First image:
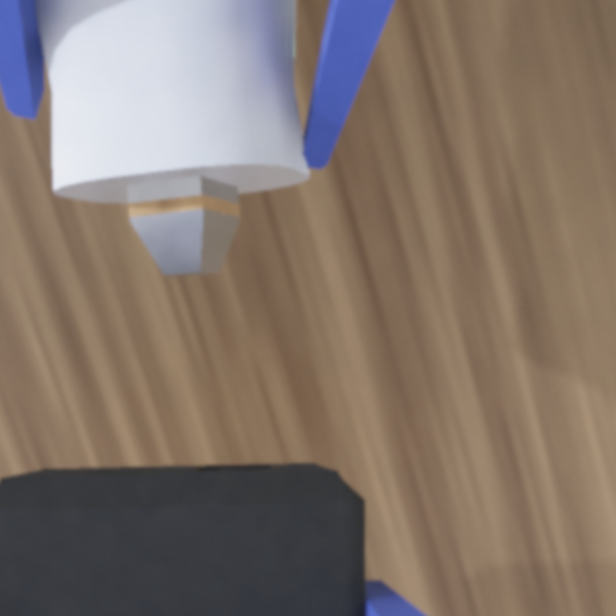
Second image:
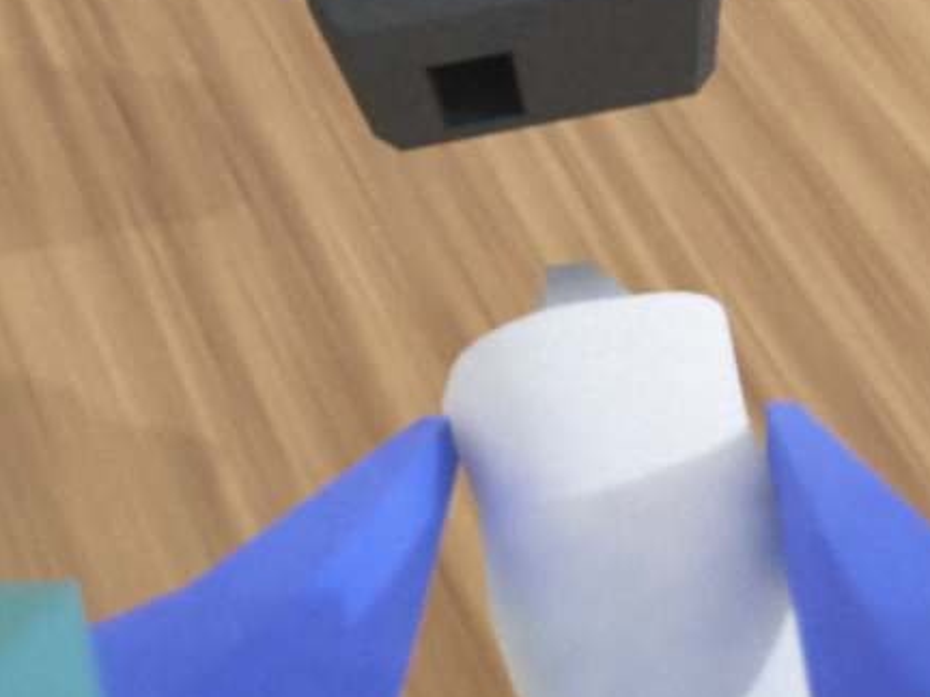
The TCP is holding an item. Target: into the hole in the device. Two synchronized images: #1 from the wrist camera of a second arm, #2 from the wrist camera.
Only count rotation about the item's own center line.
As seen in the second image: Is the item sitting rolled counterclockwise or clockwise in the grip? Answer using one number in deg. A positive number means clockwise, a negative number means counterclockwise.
+17
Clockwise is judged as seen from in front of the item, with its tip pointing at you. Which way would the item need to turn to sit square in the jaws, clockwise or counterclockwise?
Clockwise
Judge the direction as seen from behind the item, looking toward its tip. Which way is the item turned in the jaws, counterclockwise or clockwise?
Clockwise
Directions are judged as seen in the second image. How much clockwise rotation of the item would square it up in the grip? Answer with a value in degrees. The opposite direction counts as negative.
-17
